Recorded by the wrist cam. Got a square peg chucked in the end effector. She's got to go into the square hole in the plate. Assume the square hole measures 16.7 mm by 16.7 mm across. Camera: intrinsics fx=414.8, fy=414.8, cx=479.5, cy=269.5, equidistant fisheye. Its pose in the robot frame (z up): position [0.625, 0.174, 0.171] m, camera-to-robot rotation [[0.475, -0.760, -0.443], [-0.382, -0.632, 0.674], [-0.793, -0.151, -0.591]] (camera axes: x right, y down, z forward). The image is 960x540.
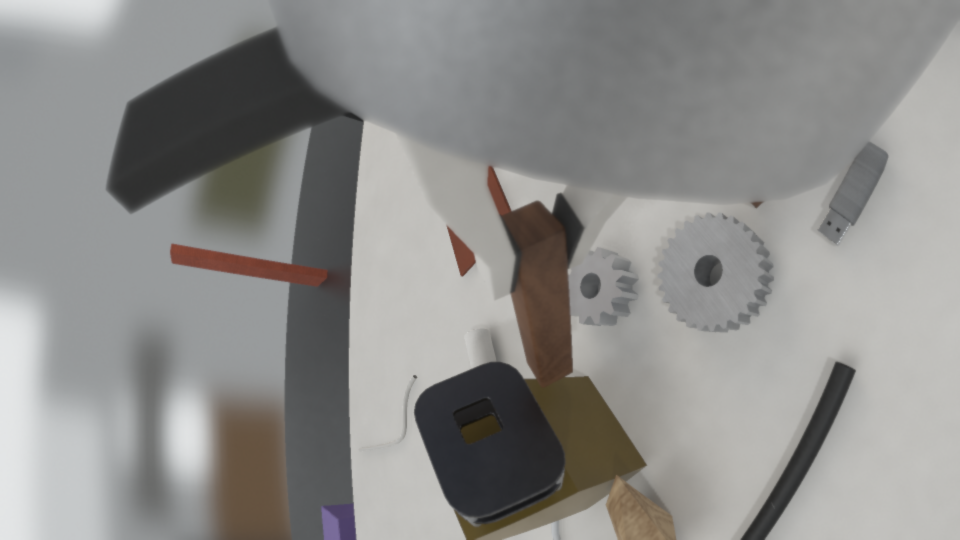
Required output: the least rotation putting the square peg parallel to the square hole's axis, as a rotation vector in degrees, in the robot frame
[0, 4, 0]

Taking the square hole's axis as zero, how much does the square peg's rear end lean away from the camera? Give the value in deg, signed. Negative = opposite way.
-1

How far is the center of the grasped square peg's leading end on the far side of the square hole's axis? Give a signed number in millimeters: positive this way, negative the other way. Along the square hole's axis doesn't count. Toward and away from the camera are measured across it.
17.4

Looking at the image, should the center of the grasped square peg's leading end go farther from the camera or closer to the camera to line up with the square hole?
closer

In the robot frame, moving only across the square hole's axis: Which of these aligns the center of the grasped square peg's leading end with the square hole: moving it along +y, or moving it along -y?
-y

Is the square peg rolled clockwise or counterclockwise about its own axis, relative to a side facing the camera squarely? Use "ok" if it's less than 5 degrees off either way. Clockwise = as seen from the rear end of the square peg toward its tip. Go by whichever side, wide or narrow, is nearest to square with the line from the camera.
counterclockwise

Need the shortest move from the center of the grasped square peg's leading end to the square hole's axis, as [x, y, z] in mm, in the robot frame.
[-23.0, -6.8, 28.1]

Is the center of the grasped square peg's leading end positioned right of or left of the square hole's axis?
right

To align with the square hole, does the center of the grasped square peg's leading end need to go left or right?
left

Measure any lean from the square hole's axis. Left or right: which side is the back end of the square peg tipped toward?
Left

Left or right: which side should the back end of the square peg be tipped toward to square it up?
Right
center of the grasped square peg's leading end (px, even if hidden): (549, 366)
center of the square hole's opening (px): (477, 420)
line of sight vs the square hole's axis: 24 degrees
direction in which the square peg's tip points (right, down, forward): [0.20, 0.65, 0.73]
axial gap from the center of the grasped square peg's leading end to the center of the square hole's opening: 4.0 mm
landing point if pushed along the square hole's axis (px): (549, 371)
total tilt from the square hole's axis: 4 degrees
